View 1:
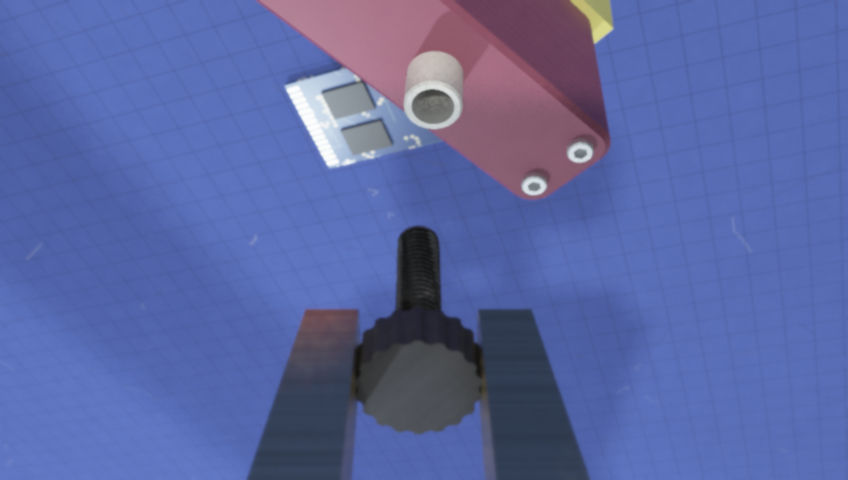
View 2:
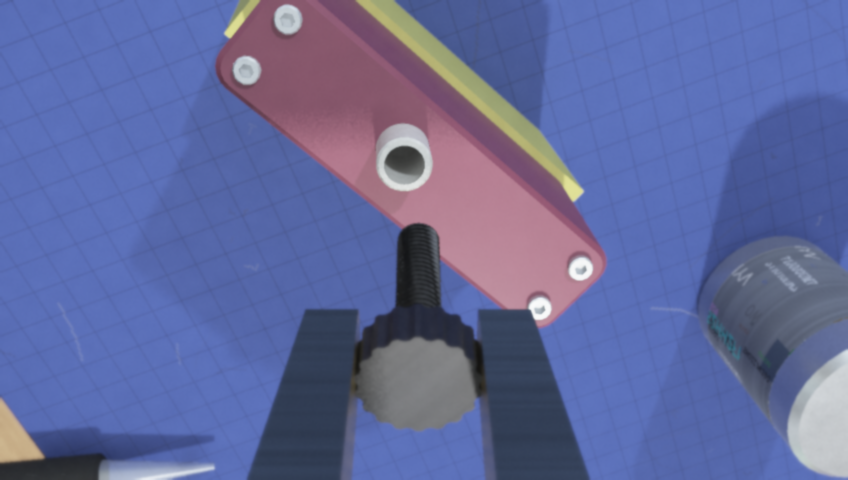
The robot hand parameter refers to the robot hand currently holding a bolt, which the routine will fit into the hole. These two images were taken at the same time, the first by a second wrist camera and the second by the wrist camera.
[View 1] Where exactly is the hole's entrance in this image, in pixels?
(432, 106)

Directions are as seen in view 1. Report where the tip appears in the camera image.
(418, 242)

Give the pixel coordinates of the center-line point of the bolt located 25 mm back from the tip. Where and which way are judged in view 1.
(418, 365)

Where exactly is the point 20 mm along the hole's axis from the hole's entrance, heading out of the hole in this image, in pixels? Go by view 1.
(427, 187)

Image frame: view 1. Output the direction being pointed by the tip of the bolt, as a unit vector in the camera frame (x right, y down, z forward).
[0.00, -0.56, 0.83]

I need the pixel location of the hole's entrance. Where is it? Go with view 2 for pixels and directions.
(404, 165)

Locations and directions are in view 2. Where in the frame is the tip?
(418, 239)

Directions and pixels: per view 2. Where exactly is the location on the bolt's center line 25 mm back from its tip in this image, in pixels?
(418, 361)

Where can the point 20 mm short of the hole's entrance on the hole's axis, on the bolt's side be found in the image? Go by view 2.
(409, 206)

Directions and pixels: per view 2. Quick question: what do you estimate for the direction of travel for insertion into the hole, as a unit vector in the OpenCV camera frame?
[-0.05, -0.39, 0.92]

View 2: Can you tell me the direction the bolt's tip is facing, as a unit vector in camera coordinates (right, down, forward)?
[0.00, -0.56, 0.83]

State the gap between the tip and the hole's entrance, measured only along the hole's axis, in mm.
31.9 mm

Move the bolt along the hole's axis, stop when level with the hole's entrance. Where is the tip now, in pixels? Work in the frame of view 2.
(408, 166)

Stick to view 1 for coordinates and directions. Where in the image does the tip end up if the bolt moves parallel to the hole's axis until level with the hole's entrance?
(428, 105)

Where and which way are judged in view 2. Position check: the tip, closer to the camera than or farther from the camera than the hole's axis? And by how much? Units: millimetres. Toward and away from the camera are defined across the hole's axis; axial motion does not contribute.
Farther, 0.4 mm

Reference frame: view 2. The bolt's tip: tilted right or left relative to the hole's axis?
Right

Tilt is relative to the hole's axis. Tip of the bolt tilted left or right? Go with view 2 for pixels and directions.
Right

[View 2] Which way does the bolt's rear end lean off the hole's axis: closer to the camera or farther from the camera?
Farther

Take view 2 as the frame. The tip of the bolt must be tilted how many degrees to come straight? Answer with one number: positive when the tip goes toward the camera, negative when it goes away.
-11°

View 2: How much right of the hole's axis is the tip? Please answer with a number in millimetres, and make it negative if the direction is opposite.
0.7

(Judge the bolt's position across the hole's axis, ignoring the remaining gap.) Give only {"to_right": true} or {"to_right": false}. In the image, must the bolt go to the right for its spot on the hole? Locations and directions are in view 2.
{"to_right": false}
